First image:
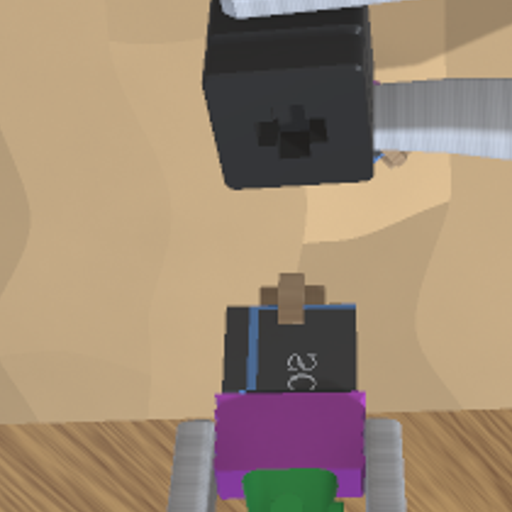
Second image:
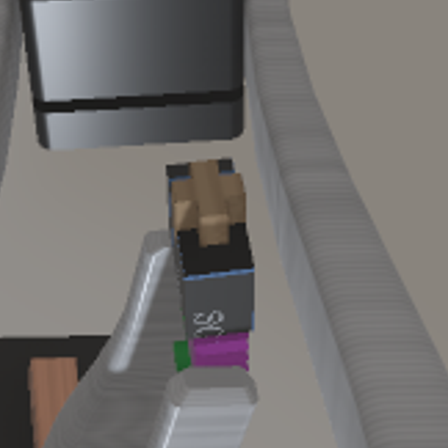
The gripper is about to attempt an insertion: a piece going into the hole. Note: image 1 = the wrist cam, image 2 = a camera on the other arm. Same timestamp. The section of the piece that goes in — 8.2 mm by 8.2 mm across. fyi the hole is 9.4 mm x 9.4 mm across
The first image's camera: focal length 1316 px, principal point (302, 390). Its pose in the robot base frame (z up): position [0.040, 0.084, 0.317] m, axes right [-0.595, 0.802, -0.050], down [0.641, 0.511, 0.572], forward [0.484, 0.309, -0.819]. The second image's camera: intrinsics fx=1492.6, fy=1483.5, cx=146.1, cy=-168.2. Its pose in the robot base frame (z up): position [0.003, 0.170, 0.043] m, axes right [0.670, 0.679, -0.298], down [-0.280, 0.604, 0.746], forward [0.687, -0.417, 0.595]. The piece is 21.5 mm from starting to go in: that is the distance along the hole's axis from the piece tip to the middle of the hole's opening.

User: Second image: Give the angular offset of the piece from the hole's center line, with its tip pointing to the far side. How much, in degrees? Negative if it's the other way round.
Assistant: 1.2
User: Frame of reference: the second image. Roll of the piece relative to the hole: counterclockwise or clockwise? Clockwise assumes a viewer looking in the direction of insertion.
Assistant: clockwise
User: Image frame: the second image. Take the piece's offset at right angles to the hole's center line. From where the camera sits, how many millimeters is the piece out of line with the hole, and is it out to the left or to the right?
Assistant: 7.3 mm, to the right
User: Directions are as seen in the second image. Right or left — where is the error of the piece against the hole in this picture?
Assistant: Right
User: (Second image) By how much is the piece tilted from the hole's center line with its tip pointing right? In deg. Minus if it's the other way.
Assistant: -0.1
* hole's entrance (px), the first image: (291, 132)
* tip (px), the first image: (293, 293)
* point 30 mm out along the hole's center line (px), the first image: (282, 309)
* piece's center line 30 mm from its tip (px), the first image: (290, 496)
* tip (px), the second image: (208, 187)
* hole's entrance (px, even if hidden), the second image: (137, 68)
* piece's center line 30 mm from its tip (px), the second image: (211, 333)
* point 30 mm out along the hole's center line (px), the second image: (147, 234)
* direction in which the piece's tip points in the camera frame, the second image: [-0.04, -0.77, -0.63]
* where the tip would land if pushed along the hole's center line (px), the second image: (206, 64)
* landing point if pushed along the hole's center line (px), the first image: (298, 171)
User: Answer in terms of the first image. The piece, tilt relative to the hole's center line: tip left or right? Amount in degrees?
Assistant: left, 1.1°
